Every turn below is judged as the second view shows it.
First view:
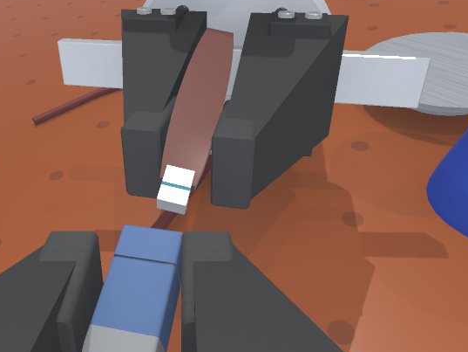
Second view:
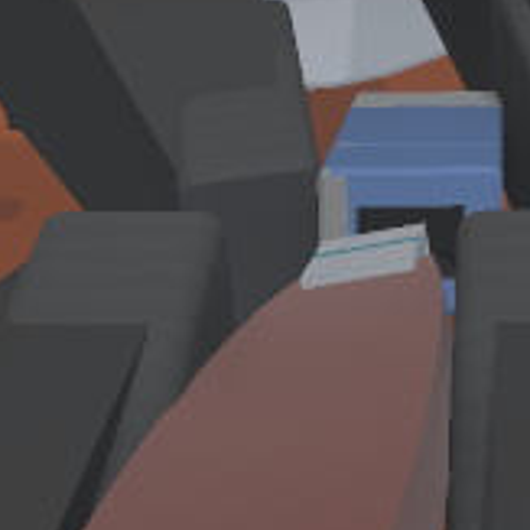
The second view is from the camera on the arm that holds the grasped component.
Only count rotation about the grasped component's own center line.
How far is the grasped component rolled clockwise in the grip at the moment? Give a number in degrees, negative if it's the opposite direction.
-10
